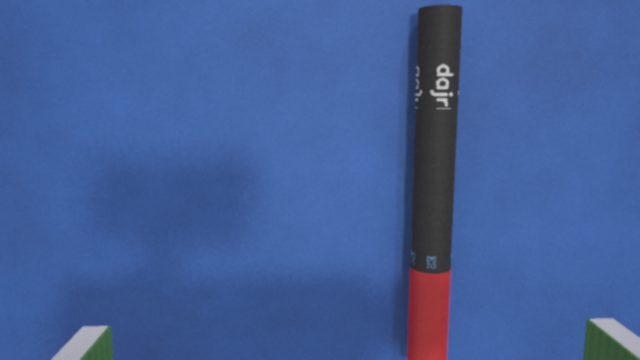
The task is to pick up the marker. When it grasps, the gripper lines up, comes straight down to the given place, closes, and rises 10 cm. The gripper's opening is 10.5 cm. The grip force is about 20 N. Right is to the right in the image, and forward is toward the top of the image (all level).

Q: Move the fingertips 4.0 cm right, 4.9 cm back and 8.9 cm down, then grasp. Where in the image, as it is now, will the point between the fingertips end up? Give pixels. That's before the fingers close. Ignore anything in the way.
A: [425, 352]

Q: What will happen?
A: It's held firmly, and lifts cleanly.

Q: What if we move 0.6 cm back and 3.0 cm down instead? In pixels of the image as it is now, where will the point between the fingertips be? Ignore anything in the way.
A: [341, 320]

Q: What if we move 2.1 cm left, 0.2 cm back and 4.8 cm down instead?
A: [272, 284]

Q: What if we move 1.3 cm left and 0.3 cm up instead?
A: [291, 358]

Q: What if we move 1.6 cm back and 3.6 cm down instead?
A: [340, 341]
